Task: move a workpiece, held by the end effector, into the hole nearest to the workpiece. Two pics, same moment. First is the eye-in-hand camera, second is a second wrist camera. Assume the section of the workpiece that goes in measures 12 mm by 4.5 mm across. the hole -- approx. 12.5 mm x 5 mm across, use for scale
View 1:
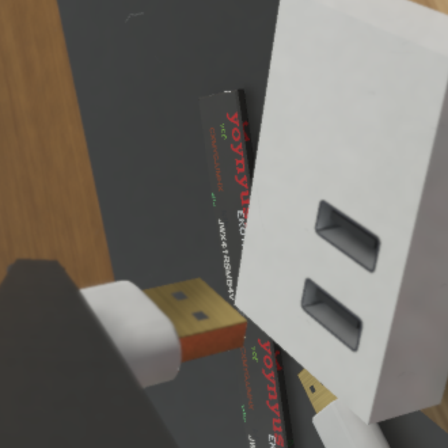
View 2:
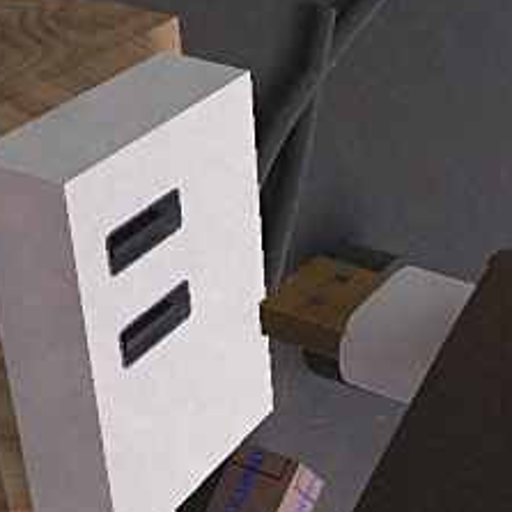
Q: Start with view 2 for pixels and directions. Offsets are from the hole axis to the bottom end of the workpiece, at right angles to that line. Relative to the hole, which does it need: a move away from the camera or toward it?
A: toward

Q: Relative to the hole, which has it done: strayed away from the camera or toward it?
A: away

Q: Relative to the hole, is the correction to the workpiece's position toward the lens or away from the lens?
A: Toward the lens

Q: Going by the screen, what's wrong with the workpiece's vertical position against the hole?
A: It's low

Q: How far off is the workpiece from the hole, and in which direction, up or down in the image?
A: 2 mm down
